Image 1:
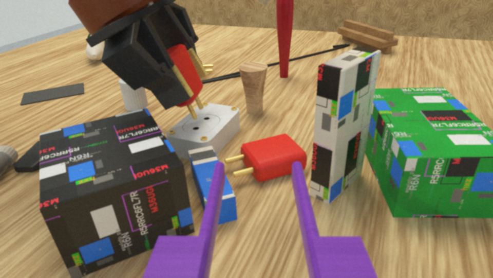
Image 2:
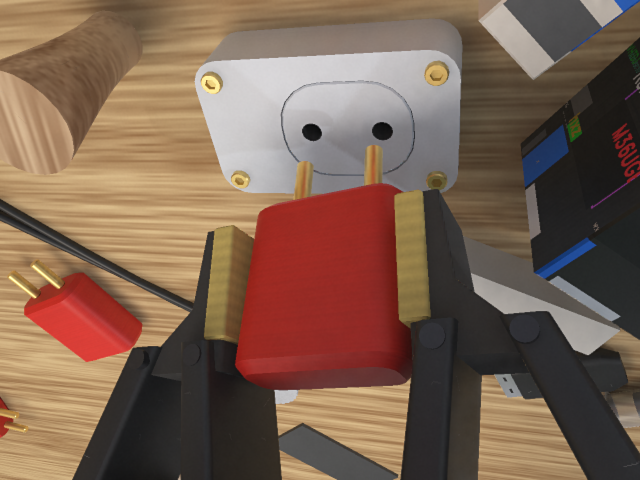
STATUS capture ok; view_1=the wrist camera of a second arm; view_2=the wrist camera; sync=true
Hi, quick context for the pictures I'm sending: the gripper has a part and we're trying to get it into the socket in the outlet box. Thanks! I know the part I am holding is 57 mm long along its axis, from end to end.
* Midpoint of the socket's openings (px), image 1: (201, 123)
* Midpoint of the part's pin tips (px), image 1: (198, 113)
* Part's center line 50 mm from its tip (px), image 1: (172, 60)
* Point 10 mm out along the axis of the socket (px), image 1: (200, 113)
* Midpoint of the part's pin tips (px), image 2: (338, 157)
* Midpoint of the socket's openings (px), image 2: (346, 131)
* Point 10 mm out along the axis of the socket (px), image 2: (339, 153)
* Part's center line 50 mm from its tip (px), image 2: (325, 346)
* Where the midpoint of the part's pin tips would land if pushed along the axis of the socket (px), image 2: (344, 138)
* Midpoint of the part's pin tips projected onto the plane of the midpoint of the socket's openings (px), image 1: (199, 122)
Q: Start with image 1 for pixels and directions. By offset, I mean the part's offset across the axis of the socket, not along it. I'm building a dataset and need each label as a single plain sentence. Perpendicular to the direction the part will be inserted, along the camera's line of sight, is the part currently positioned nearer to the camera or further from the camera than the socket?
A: It is positioned further from the camera.
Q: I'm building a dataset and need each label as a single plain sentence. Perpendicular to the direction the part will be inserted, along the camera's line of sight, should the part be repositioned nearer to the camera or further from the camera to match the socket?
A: It should be repositioned nearer to the camera.
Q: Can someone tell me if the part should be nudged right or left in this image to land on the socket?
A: It should be nudged right.
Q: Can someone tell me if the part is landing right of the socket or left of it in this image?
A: It's landing left of it.
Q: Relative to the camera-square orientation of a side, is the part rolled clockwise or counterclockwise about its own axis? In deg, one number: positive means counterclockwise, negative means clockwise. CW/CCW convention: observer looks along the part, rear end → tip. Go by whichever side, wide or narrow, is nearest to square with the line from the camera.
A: -26
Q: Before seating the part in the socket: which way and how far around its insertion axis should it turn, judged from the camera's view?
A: clockwise 14°
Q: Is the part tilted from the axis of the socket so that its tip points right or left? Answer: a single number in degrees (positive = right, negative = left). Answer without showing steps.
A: 18
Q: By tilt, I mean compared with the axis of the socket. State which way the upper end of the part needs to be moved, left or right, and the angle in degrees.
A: Right, 18 degrees
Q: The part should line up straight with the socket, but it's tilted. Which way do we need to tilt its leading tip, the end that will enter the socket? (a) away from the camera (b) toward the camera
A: a
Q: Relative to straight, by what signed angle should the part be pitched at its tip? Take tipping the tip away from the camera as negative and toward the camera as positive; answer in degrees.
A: -6°
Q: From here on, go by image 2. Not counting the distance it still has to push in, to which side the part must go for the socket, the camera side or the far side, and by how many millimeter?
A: To the camera side, 2.1 mm.
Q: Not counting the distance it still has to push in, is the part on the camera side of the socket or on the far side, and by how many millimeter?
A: On the far side, 2.1 mm.
